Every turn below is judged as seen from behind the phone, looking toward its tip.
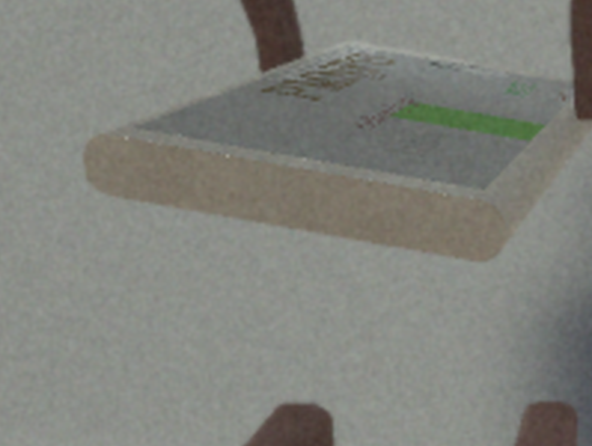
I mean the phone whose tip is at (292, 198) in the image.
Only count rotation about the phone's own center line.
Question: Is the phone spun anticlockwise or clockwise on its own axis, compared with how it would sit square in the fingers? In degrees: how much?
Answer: Anticlockwise, 13°
